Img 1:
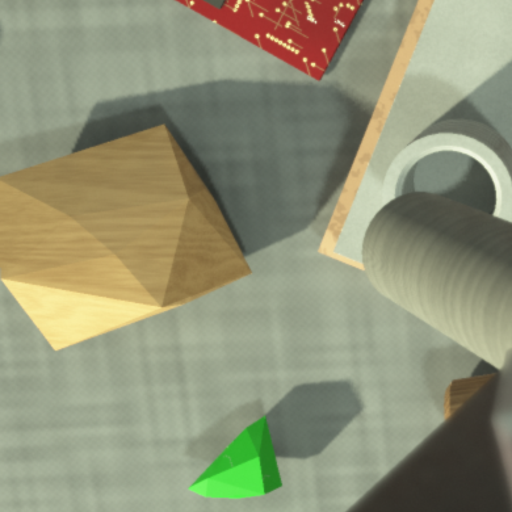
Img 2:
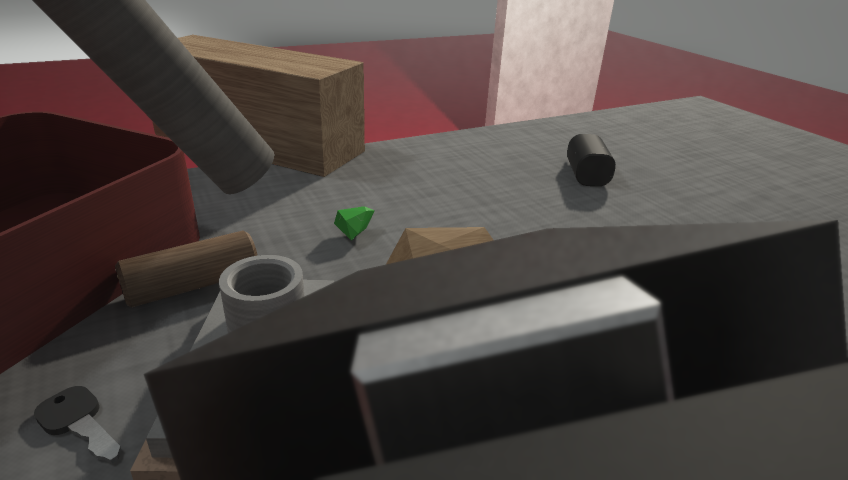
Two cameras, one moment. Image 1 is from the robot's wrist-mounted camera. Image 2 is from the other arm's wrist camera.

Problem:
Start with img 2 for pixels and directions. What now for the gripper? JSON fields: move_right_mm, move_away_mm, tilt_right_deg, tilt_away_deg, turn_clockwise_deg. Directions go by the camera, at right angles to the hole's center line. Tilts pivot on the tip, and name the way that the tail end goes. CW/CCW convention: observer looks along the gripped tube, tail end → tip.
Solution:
{"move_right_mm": 0.0, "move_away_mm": 0.1, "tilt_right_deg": 32, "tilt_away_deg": 6, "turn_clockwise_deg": 0}
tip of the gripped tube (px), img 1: (417, 247)
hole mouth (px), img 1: (448, 198)
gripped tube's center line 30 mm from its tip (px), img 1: (482, 280)
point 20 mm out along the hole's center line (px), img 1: (436, 217)
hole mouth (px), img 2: (261, 276)
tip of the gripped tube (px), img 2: (247, 170)
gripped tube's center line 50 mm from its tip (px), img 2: (141, 54)
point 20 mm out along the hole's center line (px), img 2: (255, 233)
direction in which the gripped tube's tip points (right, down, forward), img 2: [0.43, 0.62, 0.66]
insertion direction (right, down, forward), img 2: [-0.04, 0.86, 0.51]
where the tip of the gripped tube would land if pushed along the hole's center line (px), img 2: (261, 276)
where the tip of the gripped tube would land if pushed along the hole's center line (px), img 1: (448, 197)
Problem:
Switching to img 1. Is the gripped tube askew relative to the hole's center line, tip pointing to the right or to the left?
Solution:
left
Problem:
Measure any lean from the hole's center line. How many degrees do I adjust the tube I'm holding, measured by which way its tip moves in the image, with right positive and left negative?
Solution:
32°
